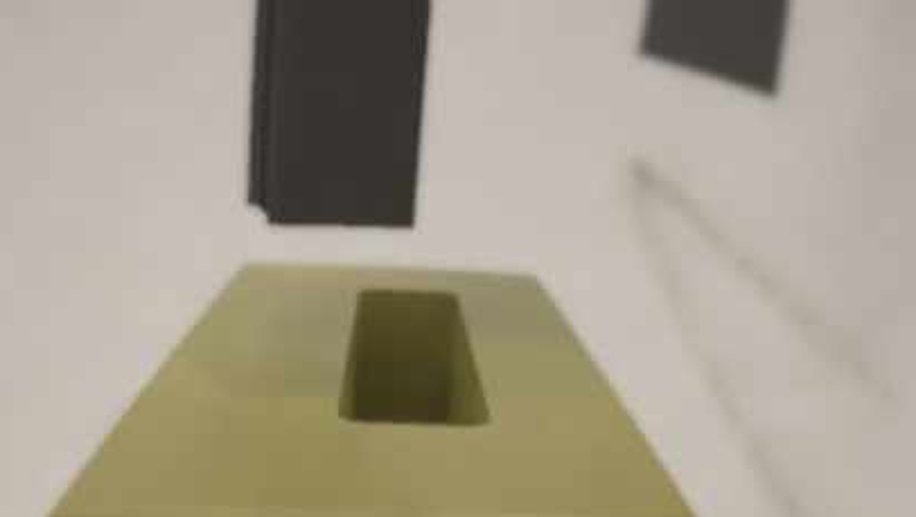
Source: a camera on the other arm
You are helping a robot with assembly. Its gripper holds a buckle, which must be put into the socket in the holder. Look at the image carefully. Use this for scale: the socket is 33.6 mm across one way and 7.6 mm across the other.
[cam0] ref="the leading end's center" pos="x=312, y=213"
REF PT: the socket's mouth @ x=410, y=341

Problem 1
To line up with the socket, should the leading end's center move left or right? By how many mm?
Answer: right, 6.3 mm

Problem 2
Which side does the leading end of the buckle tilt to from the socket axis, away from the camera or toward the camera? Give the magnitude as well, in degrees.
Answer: toward, 5 degrees

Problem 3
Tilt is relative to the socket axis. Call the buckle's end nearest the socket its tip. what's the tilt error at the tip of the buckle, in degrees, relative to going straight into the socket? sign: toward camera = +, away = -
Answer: +5°

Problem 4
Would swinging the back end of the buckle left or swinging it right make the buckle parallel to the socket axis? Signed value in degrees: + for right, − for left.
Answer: 0

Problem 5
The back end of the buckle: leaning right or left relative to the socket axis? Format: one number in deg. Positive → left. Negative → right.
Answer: 0

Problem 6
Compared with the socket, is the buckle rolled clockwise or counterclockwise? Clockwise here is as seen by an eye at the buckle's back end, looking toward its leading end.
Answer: counterclockwise

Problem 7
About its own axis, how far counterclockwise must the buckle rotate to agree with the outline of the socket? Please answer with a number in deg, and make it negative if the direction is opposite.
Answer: -10

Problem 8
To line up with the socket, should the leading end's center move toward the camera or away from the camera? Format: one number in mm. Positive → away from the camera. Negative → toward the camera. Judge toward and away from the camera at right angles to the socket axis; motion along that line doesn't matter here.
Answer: 2.7

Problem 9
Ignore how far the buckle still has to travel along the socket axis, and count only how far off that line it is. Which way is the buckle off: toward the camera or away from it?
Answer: Toward the camera, 2.7 mm.
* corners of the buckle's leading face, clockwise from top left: x=245, y=205, x=338, y=206, x=417, y=229, x=269, y=226
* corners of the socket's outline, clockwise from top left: x=359, y=288, x=456, y=292, x=493, y=428, x=334, y=421
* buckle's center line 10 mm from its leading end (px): x=320, y=46
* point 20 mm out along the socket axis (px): x=429, y=22

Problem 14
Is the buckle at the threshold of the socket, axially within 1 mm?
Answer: no
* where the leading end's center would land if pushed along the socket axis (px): x=308, y=348
